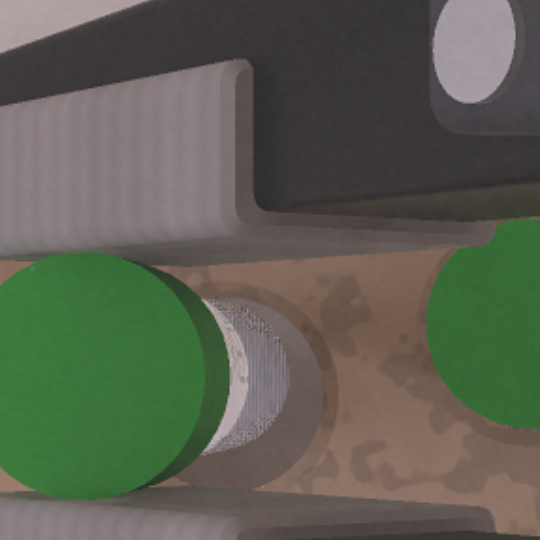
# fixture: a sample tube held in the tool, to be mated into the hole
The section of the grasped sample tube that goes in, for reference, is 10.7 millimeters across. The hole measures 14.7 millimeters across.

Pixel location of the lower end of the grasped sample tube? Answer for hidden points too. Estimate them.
[217, 376]

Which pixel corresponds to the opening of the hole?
[224, 395]

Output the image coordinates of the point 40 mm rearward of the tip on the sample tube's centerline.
[111, 376]

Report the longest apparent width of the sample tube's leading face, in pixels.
132 px

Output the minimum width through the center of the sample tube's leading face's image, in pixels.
130 px

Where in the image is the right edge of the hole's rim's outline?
[322, 395]

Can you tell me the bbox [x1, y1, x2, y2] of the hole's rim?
[128, 297, 321, 492]

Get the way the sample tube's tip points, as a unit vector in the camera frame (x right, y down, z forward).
[0.18, 0.00, 0.98]

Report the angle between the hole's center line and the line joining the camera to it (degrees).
8°

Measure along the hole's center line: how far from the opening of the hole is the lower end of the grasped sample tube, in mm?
Hard to tell from nearly end-on: roughly 0 to 15 mm. A look from the side would help.

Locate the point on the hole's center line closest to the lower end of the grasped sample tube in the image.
[215, 396]

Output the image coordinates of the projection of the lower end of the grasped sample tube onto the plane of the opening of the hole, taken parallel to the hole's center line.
[226, 375]

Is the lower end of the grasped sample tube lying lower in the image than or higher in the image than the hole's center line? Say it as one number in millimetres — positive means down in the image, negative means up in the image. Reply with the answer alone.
-1.5

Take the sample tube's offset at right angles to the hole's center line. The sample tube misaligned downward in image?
No

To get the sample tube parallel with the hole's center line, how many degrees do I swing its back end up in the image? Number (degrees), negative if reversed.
0
